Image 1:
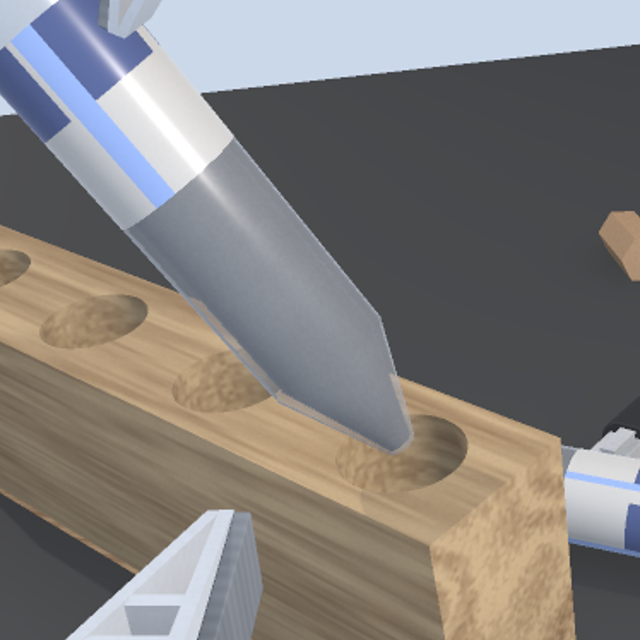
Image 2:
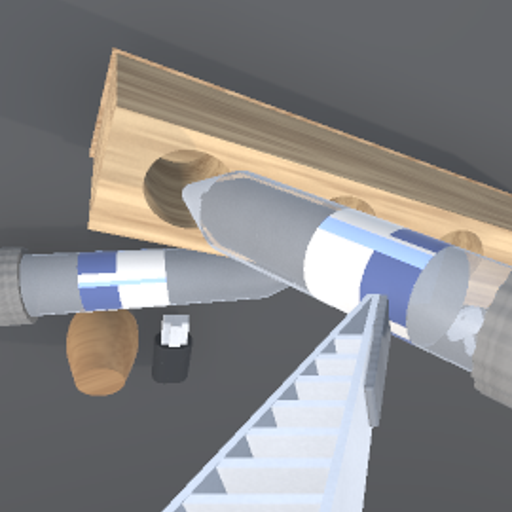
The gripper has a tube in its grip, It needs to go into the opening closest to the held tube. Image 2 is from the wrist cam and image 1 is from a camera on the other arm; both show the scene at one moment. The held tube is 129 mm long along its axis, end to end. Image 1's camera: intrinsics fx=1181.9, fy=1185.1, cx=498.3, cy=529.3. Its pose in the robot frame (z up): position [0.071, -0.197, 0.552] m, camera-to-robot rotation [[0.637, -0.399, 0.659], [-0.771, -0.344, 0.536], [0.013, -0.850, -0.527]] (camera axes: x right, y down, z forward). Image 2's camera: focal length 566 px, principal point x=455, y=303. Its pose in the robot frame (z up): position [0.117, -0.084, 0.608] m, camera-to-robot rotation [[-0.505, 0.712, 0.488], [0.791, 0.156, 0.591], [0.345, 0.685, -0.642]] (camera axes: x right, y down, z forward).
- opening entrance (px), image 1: x=401, y=451
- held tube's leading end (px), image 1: x=401, y=444
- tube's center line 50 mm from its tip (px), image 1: x=231, y=245
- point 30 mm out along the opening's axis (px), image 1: x=377, y=319
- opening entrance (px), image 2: x=191, y=190
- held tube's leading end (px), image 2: x=191, y=193
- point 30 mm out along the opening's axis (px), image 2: x=201, y=235
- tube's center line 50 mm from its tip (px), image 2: x=303, y=240
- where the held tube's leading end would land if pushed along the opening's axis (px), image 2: x=190, y=191
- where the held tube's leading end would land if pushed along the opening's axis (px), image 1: x=403, y=451
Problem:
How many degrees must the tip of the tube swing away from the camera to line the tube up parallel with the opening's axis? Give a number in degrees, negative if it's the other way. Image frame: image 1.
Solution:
11
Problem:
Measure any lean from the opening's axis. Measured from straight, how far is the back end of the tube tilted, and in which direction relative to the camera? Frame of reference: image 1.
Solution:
11°, away from the camera
